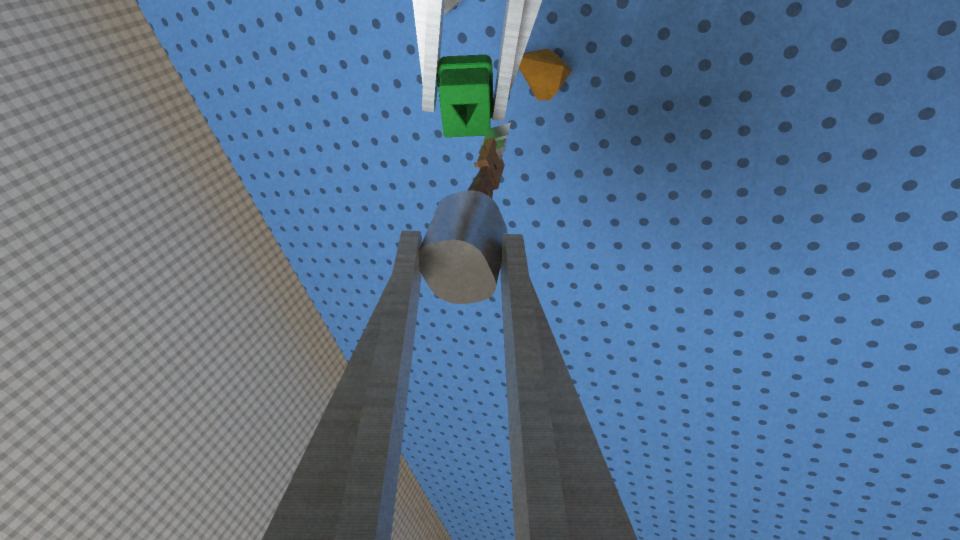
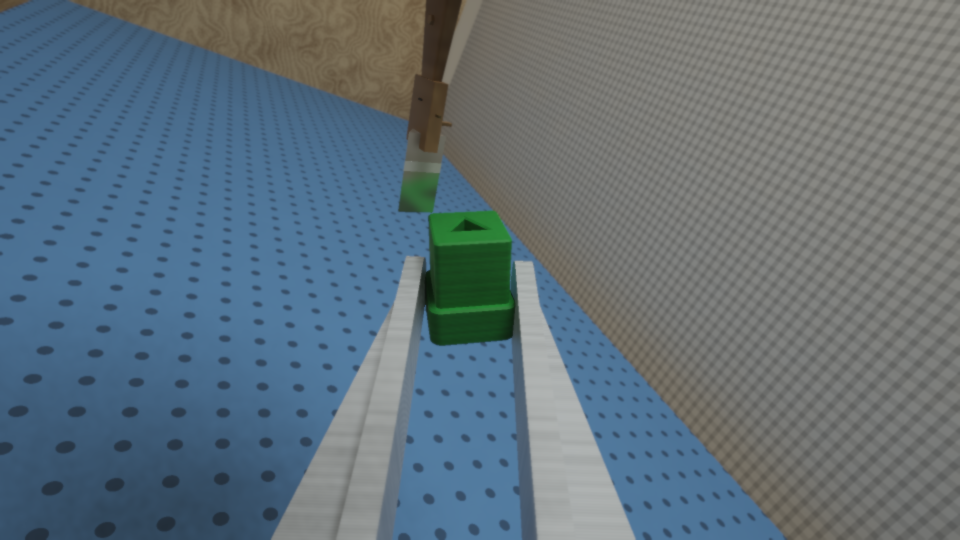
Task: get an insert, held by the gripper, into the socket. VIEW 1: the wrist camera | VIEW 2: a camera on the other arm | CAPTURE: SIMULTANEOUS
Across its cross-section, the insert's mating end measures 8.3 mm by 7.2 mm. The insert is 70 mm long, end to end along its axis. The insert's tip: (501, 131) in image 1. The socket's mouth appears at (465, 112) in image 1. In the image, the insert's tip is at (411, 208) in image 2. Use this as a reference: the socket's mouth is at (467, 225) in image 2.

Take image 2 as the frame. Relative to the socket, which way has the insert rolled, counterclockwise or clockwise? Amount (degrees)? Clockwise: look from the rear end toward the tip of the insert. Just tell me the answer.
Counterclockwise, 19°
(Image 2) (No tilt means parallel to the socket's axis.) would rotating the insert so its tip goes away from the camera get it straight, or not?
yes
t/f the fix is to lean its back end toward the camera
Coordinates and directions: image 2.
true
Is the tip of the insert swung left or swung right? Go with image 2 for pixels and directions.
It's swung left.
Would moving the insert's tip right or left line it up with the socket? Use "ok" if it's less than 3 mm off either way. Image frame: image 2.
Right
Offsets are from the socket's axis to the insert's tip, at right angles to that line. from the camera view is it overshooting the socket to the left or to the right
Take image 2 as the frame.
to the left
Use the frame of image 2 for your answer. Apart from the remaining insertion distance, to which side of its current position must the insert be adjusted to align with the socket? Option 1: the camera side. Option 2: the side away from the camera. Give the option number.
1
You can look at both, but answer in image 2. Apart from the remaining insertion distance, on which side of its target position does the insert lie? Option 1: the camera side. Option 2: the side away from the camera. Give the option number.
2
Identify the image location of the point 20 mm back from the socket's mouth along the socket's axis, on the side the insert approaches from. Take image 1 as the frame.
(464, 140)
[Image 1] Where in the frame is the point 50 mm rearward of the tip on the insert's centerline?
(473, 220)
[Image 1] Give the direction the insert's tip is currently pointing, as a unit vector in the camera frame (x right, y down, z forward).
[0.18, -0.67, 0.72]
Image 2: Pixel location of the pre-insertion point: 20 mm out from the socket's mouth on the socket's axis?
(468, 131)
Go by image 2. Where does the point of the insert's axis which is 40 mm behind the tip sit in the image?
(441, 9)
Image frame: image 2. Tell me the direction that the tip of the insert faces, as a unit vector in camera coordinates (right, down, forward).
[-0.20, 0.89, 0.41]
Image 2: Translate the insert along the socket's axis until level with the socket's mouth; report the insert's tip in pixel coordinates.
(412, 217)
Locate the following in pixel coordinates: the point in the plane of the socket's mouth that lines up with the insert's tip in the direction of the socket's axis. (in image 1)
(501, 129)
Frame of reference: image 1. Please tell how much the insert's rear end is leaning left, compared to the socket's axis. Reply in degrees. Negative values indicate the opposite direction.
11
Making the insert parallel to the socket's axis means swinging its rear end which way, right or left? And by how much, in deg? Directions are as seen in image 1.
Right, 11°
